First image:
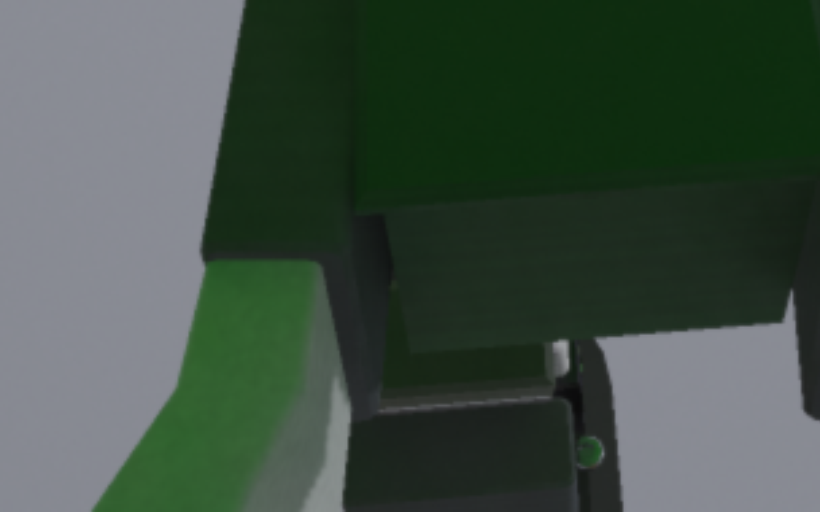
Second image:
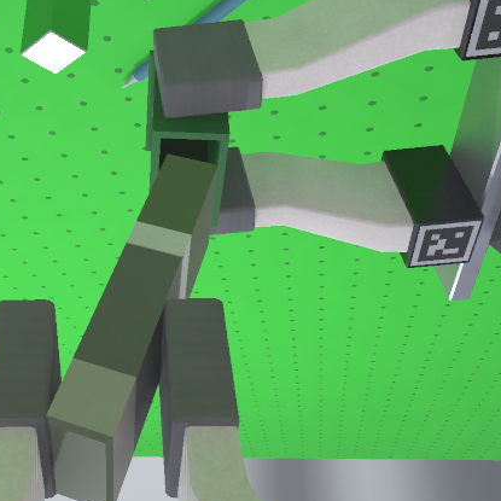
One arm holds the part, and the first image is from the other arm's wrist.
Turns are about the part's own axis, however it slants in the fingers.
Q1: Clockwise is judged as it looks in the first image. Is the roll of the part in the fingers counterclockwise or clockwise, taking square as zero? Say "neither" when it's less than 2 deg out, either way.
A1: neither
